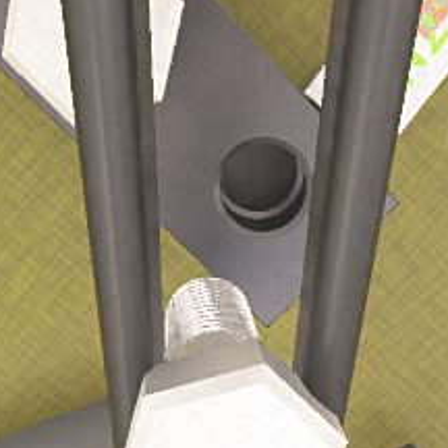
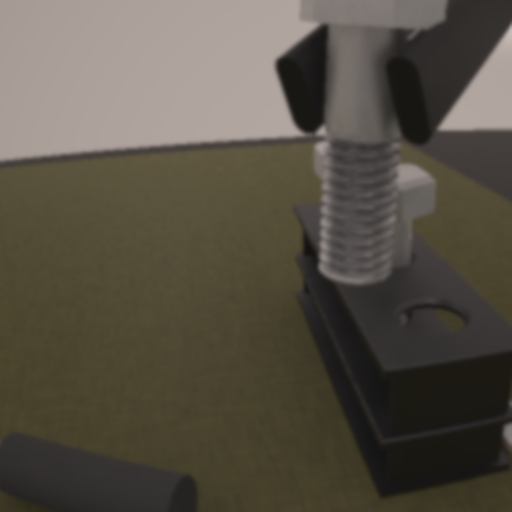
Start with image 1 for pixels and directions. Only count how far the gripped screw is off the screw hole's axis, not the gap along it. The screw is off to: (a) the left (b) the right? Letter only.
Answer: a
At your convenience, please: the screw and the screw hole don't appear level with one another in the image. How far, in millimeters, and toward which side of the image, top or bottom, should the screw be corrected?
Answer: Toward the top, 24.8 mm
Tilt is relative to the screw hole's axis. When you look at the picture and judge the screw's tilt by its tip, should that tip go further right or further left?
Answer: The tip should go further right.
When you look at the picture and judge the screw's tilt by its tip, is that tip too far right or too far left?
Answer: The tip is too far left.
